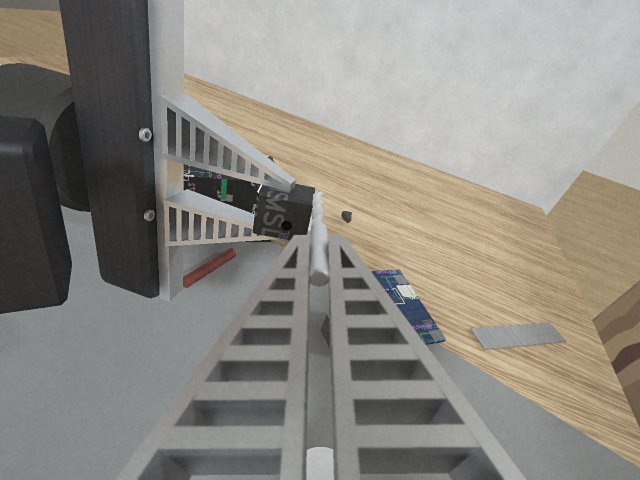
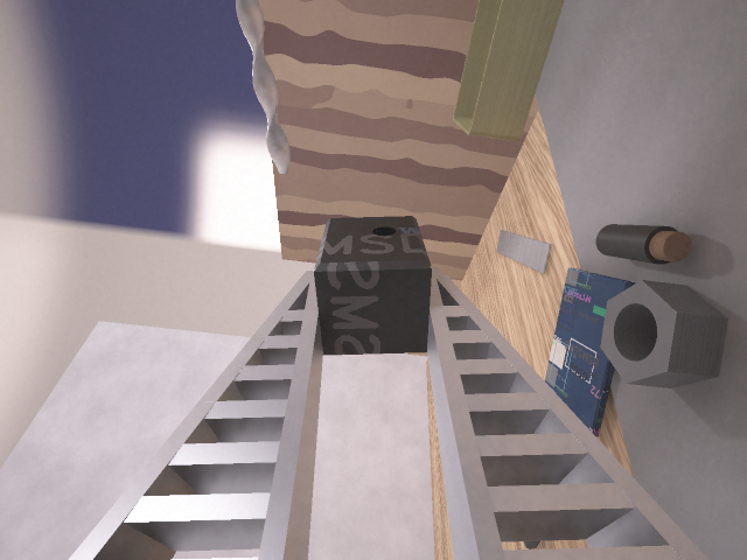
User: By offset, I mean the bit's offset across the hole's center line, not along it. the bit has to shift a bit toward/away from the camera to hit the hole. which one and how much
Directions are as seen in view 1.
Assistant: away, 18 mm

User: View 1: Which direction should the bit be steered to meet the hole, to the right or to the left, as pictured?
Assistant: It should be steered to the left.

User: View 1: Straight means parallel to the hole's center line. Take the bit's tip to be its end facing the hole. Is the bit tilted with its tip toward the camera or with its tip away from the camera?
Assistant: It's tilted 4° with its tip away from the camera.

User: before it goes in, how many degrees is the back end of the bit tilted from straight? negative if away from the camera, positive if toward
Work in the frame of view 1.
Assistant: +4°
